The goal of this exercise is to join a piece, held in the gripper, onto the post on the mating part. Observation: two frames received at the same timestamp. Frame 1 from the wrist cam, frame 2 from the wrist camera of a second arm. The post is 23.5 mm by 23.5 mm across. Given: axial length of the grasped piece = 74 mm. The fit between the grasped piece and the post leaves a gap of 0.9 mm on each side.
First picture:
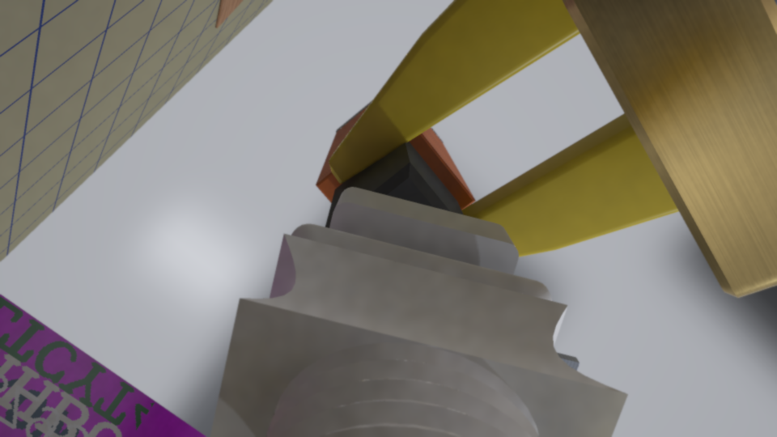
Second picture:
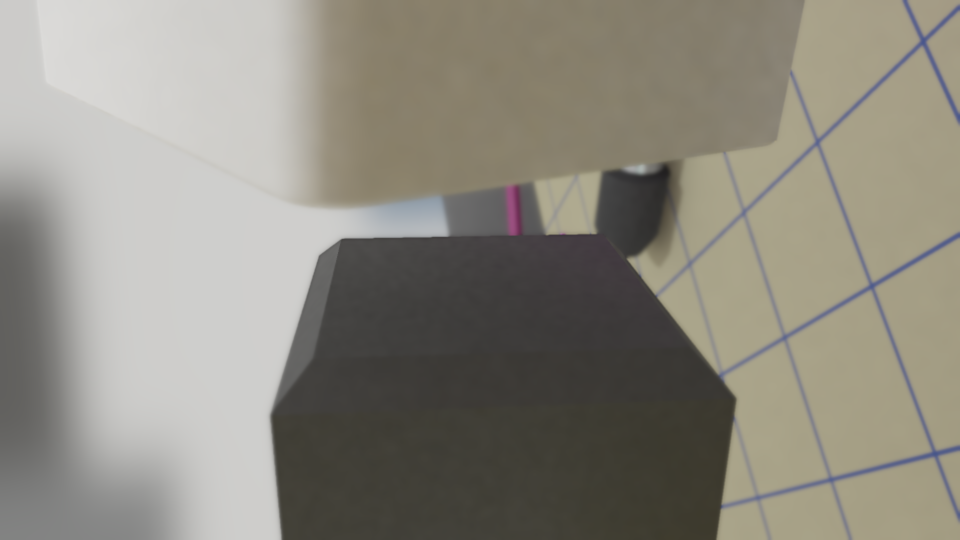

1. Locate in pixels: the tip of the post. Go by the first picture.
[401, 240]
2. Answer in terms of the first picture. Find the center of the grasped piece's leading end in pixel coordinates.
[405, 283]
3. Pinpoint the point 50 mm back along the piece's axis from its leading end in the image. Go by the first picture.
[406, 421]
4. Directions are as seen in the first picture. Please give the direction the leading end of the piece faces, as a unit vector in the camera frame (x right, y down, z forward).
[0.02, -0.24, 0.97]
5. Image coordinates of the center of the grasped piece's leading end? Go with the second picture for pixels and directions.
[408, 112]
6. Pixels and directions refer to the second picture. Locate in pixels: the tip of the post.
[486, 283]
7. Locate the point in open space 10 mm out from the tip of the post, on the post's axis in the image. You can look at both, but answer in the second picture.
[489, 124]
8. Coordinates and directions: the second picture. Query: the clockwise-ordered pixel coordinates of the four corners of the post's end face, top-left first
[341, 237], [602, 233], [690, 347], [312, 358]
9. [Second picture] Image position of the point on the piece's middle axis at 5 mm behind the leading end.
[412, 28]
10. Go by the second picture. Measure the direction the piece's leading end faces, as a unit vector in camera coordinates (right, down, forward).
[-0.07, 0.94, 0.34]
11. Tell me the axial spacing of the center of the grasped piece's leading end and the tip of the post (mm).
10.1 mm
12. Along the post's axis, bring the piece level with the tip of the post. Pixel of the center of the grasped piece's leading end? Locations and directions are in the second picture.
[411, 266]
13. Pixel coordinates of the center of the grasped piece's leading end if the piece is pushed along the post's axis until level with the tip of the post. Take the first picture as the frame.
[403, 265]
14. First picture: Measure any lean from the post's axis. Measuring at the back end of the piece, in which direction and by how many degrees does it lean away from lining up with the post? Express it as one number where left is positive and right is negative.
+1.9°
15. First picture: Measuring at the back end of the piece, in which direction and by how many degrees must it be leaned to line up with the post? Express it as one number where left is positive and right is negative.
-1.9°
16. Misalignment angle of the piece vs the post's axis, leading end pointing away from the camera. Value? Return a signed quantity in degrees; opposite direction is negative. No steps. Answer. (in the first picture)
+2.9
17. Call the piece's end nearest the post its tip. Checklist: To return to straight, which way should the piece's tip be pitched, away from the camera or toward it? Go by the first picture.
The tip should be pitched 2.9° toward the camera.
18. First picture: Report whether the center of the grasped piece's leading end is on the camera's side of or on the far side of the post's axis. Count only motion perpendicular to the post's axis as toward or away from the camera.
far side
